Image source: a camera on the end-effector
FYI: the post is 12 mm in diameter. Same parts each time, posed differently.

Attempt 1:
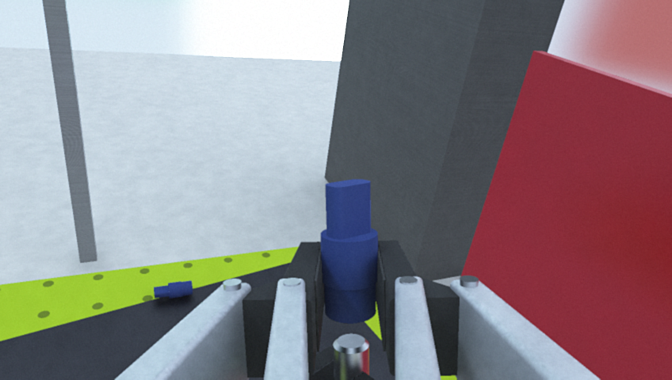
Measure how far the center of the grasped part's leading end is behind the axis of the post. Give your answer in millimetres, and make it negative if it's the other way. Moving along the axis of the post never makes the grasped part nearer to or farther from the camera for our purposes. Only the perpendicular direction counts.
0.0
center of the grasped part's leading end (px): (350,311)
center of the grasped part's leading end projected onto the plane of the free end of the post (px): (351,340)
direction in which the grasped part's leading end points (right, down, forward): [0.02, 0.98, 0.20]

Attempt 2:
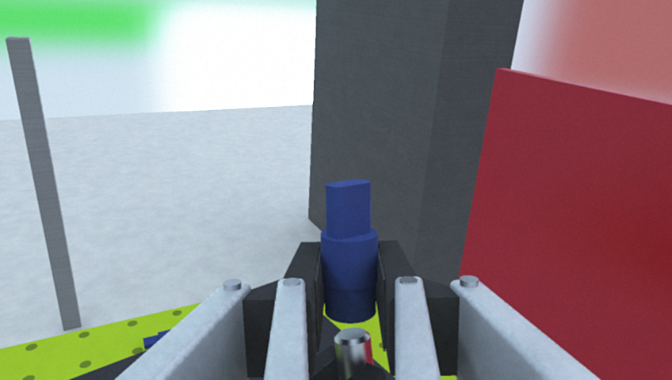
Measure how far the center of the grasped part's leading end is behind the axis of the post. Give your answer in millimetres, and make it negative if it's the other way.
1.8
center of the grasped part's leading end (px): (350,311)
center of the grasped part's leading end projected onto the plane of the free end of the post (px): (352,331)
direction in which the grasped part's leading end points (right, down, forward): [0.02, 0.98, 0.20]

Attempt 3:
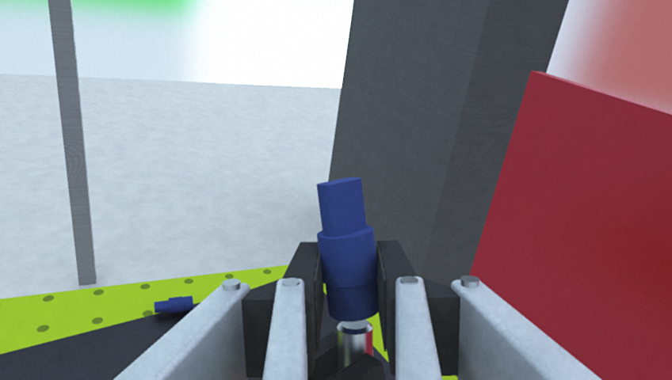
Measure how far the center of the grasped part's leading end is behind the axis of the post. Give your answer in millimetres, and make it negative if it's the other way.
-3.2
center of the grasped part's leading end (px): (354,311)
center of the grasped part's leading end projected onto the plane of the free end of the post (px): (354,327)
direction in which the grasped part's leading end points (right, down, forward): [0.12, 0.98, 0.14]

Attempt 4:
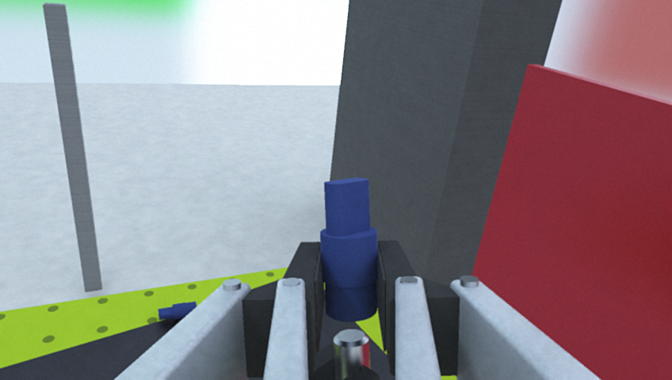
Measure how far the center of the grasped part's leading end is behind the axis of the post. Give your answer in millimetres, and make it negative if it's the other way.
-2.6
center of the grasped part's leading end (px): (351,311)
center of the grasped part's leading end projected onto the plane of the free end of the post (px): (352,338)
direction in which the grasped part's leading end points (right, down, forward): [0.04, 0.99, 0.15]

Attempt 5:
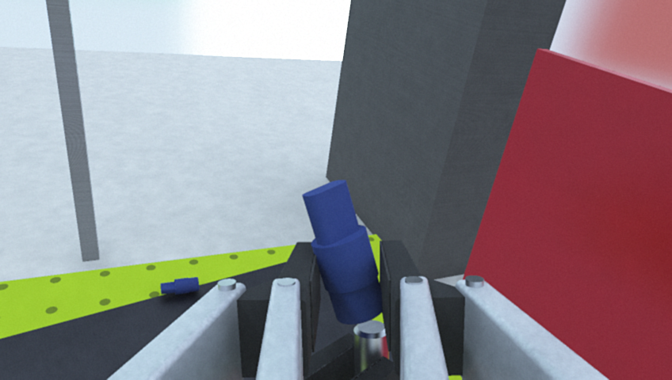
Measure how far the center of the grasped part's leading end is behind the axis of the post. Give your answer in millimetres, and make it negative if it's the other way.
-3.5
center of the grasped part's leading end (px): (360,311)
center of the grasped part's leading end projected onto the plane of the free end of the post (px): (361,331)
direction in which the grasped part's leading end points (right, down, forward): [0.27, 0.94, 0.21]

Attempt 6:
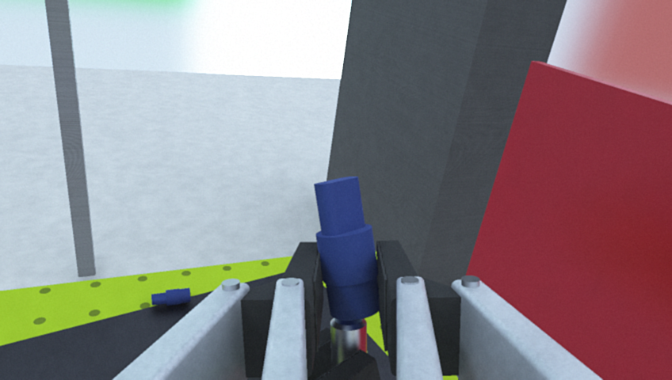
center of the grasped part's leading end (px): (355,310)
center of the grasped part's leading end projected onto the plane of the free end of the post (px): (355,318)
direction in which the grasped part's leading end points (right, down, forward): [0.15, 0.98, 0.11]

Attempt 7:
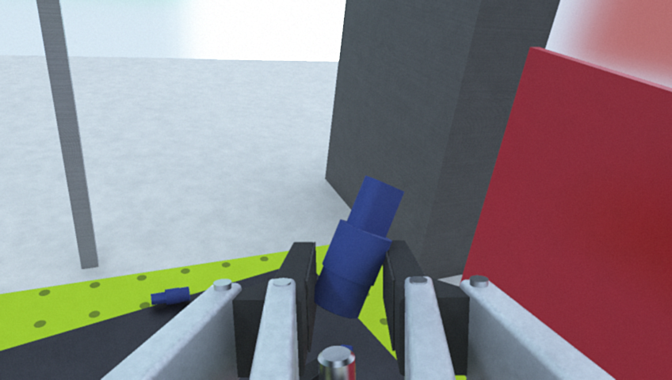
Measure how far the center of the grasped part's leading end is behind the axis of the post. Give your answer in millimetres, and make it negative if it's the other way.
4.5
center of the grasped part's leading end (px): (334,306)
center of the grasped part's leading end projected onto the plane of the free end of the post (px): (336,346)
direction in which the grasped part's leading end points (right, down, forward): [-0.38, 0.92, 0.02]
